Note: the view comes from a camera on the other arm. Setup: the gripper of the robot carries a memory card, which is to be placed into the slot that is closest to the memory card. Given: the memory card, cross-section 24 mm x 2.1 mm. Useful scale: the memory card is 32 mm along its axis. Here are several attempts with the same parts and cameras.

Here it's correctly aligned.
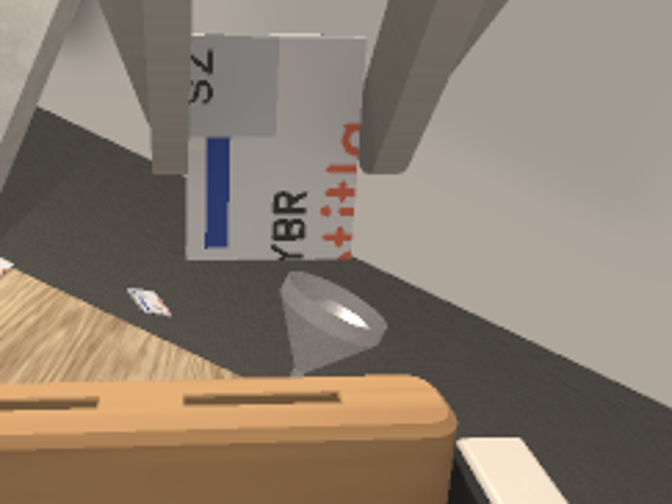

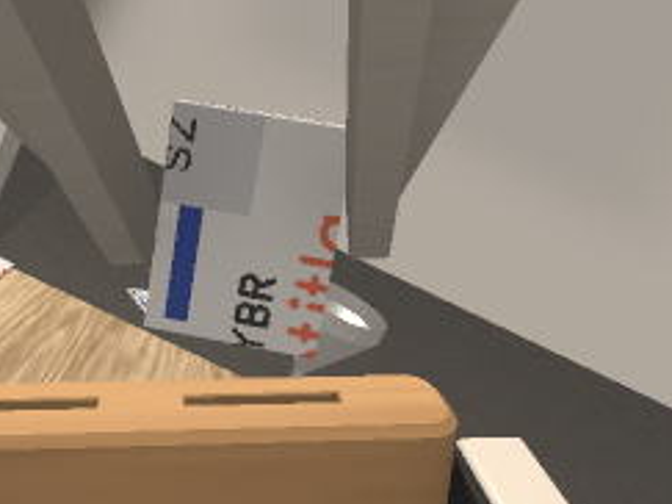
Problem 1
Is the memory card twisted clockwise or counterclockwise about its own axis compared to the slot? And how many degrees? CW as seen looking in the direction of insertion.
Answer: Clockwise, 11°

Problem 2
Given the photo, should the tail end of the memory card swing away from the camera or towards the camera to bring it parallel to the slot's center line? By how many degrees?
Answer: Towards, 5°

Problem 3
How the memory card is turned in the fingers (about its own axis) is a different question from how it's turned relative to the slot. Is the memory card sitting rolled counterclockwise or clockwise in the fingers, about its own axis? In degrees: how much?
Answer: Counterclockwise, 1°
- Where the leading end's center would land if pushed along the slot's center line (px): (226, 426)
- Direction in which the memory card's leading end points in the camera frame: [-0.15, 0.97, 0.19]

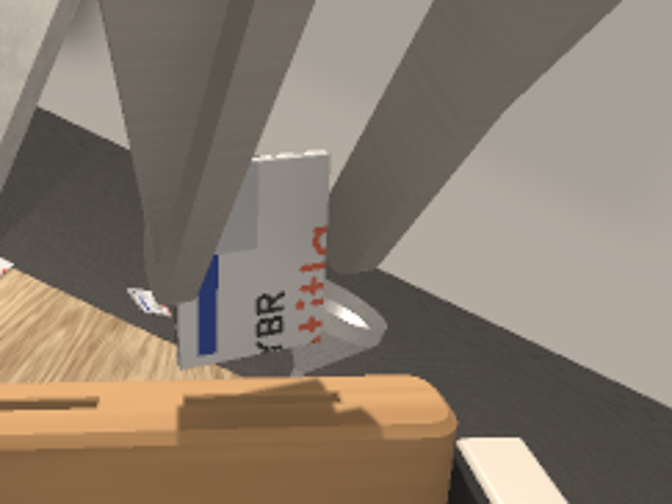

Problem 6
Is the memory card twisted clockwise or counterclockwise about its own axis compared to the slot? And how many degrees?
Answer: Counterclockwise, 17°

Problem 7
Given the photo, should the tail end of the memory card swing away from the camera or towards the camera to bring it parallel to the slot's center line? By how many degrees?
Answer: Away, 2°

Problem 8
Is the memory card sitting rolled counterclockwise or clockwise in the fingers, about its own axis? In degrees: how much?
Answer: 0°
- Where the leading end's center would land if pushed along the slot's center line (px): (249, 384)
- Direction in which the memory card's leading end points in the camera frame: [0.00, 0.96, 0.29]

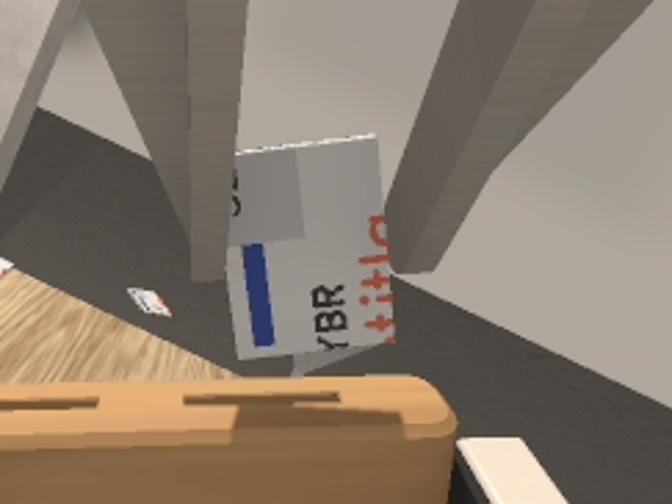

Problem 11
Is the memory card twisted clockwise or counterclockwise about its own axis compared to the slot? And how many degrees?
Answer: Clockwise, 4°

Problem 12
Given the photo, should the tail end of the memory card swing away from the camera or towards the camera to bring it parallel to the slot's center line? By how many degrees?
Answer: Towards, 2°

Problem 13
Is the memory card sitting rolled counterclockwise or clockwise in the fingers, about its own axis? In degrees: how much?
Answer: Clockwise, 5°
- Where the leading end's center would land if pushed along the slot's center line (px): (312, 395)
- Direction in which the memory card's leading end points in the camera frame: [0.13, 0.97, 0.20]

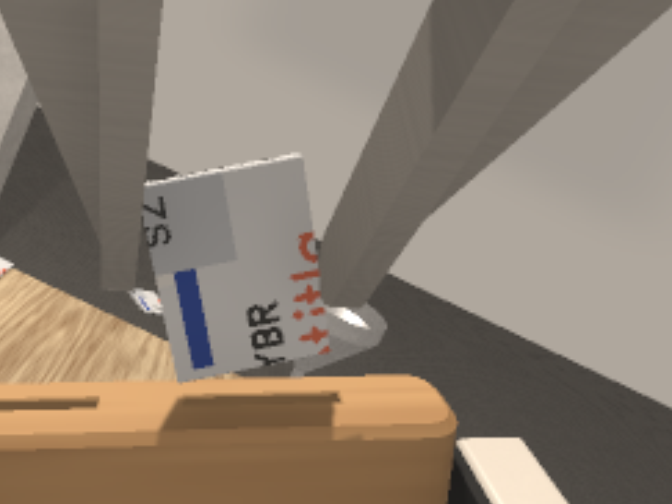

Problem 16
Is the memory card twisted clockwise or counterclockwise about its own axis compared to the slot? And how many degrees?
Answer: Counterclockwise, 2°

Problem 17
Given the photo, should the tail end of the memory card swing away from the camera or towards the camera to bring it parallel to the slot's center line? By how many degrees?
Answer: Away, 2°

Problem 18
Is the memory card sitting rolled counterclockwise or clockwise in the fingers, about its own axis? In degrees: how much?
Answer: Counterclockwise, 1°
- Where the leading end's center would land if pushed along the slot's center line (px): (252, 392)
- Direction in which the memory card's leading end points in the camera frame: [0.17, 0.95, 0.27]
